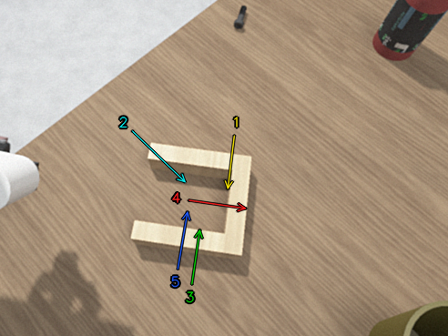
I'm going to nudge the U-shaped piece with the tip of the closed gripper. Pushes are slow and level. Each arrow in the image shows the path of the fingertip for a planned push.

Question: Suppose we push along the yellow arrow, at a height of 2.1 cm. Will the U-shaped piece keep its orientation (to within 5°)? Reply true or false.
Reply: false
